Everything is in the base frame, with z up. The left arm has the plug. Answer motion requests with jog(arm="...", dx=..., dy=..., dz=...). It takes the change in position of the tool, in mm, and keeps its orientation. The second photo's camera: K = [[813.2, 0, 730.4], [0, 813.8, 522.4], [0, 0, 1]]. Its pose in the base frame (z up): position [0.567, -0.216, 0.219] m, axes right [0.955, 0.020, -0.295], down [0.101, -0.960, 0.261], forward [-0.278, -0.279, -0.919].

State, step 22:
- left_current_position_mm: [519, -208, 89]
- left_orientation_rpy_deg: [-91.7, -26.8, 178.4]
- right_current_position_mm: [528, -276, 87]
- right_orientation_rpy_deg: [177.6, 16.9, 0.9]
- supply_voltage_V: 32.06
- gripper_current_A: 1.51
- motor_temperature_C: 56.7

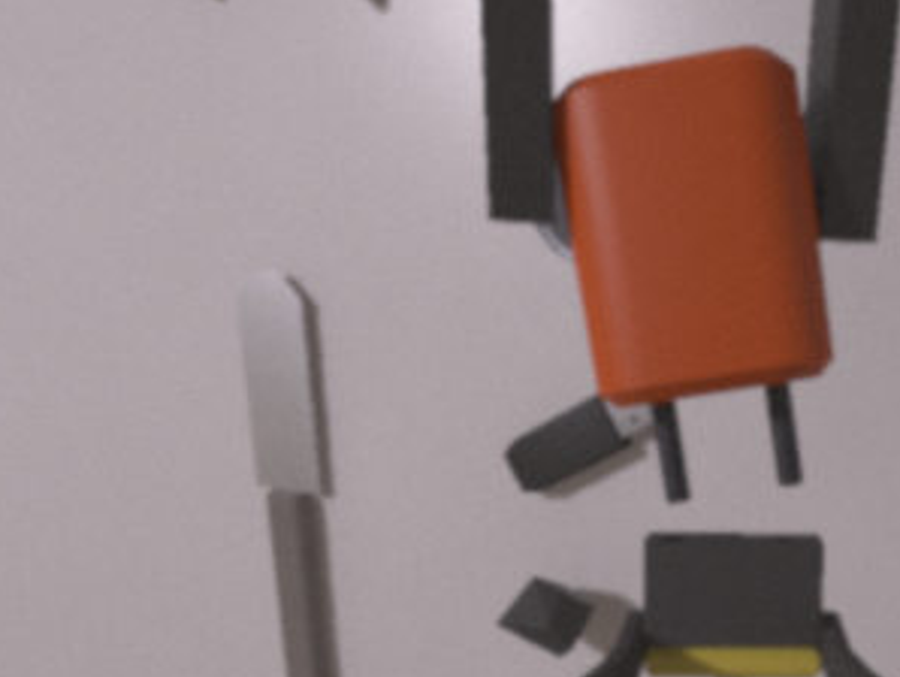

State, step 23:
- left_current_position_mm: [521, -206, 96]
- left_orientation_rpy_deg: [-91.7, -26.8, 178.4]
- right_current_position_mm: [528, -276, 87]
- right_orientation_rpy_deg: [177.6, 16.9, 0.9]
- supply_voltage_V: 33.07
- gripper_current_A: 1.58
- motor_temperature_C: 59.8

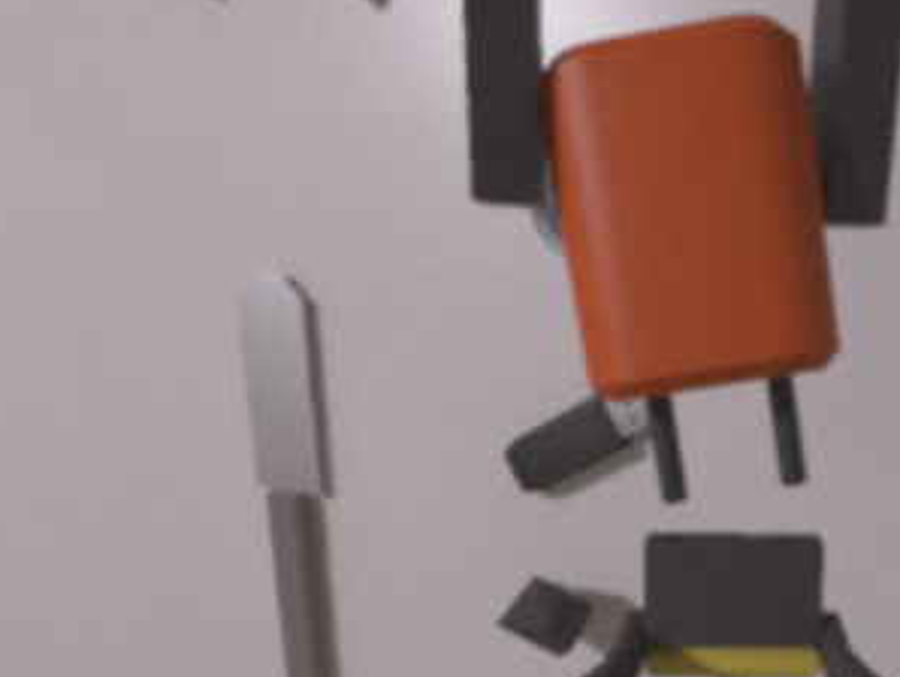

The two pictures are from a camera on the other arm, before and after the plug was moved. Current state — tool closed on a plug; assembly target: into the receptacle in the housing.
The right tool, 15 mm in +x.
jog(arm="right", dx=15, dy=0, dz=0)
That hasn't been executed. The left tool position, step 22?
[519, -208, 89]
